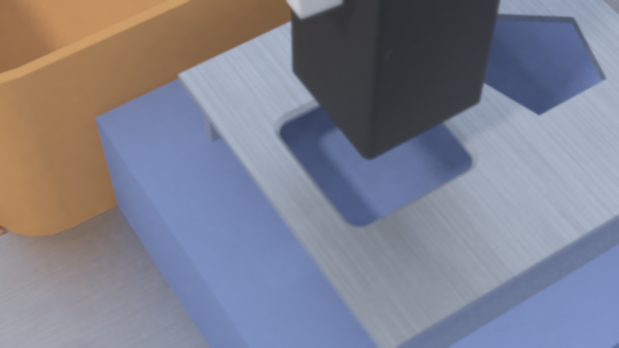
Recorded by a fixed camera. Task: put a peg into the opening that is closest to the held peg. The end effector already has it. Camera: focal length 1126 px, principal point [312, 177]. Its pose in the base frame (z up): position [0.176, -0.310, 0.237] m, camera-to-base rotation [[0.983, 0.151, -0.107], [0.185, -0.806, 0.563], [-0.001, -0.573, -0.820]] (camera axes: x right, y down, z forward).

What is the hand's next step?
It's lined up and straight, so slide it straight in.
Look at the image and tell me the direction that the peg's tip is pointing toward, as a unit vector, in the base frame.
[0.00, 0.00, -1.00]
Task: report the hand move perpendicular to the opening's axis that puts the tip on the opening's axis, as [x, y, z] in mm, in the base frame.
[-1.0, 0.2, 0.0]
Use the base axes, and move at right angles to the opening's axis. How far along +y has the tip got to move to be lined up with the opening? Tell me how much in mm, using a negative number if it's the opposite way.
0
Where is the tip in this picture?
[385, 83]
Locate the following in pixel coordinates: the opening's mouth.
[375, 142]
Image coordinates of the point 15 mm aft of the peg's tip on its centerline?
[390, 28]
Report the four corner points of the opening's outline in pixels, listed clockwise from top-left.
[272, 124], [393, 63], [480, 160], [355, 229]
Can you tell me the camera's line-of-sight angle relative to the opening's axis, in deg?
37°
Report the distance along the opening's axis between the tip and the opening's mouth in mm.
18 mm
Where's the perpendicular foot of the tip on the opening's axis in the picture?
[379, 82]
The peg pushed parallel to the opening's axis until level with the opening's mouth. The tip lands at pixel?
[380, 143]
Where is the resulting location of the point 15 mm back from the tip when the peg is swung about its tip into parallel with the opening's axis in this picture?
[390, 27]
